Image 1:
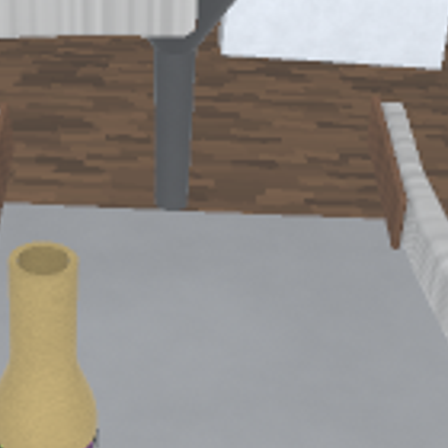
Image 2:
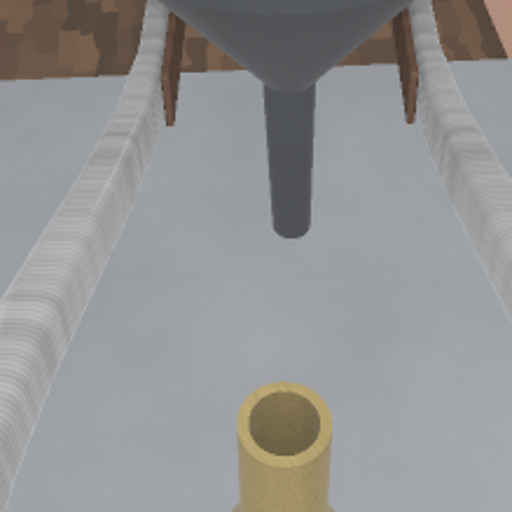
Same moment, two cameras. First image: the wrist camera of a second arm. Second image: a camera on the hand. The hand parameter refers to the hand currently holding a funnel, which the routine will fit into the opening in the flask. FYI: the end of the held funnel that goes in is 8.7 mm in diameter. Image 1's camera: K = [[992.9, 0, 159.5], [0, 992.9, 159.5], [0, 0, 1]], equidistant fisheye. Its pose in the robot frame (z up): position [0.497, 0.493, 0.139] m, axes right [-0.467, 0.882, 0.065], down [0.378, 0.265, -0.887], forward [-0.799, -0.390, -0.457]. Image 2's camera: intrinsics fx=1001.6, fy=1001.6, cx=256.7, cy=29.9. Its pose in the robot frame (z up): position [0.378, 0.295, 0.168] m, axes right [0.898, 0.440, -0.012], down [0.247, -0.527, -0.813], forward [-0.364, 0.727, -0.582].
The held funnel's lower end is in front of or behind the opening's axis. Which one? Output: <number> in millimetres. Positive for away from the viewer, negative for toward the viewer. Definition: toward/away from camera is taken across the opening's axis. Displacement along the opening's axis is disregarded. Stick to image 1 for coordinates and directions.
-3.4
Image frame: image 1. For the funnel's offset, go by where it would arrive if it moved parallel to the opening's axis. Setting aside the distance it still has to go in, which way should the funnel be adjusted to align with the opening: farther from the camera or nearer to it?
Farther
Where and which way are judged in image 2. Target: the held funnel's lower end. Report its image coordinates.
(291, 224)
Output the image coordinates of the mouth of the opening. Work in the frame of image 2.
(284, 422)
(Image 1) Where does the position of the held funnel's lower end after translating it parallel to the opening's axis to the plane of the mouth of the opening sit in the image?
(165, 274)
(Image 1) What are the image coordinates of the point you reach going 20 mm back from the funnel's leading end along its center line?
(173, 120)
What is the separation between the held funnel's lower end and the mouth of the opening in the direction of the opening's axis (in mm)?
18.6
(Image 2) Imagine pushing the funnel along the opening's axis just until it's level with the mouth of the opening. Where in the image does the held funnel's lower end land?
(290, 291)
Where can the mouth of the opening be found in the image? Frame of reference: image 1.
(43, 260)
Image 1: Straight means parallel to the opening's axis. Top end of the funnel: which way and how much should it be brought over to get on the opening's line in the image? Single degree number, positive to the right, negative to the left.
3°
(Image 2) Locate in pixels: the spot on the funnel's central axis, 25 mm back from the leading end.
(289, 125)
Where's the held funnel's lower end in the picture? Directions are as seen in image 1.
(171, 203)
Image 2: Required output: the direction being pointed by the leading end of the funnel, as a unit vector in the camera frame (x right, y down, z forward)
[0.03, 0.78, 0.62]
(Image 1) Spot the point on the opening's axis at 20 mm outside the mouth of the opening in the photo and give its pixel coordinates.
(43, 184)
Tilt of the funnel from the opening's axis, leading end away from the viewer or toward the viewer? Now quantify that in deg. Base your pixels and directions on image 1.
1° toward
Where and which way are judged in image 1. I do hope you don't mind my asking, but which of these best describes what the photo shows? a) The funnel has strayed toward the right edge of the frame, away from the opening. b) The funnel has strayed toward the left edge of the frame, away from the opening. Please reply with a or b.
a
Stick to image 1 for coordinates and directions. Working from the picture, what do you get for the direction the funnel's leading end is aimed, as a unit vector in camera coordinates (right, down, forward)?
[-0.02, 0.90, 0.44]
